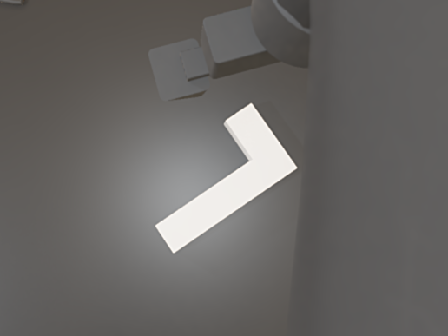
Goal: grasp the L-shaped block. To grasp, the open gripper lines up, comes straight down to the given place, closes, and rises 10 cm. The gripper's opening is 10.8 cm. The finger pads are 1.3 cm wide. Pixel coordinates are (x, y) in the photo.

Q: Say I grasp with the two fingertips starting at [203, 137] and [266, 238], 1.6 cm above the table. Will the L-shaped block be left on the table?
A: No
